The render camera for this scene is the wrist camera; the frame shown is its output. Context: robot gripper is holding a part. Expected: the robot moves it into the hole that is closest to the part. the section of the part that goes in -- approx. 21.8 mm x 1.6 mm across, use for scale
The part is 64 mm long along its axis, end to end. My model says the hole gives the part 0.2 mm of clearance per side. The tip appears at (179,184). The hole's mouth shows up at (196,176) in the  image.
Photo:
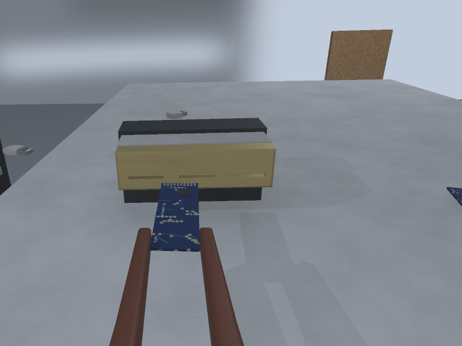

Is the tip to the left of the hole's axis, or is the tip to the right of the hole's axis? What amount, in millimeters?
Left, 10.6 mm
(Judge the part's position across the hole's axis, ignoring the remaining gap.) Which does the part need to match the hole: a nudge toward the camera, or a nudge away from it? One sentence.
It needs a nudge away from the camera.
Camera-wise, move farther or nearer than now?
Farther
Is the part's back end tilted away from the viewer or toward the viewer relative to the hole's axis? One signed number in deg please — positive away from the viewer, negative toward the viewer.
1.3
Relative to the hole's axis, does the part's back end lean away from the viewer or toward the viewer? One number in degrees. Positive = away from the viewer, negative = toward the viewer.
1.3
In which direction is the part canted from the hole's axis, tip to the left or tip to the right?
Right
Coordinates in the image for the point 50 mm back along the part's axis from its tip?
(176,231)
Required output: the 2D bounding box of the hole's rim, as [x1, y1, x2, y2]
[178, 174, 214, 178]
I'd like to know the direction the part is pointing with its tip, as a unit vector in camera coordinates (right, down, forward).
[0.06, -0.42, 0.90]
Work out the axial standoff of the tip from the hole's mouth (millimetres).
11.6 mm
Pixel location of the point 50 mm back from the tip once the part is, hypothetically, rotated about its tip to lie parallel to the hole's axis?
(181,229)
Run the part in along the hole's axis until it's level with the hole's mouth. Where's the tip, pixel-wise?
(179,176)
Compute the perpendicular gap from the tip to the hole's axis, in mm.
10.7 mm
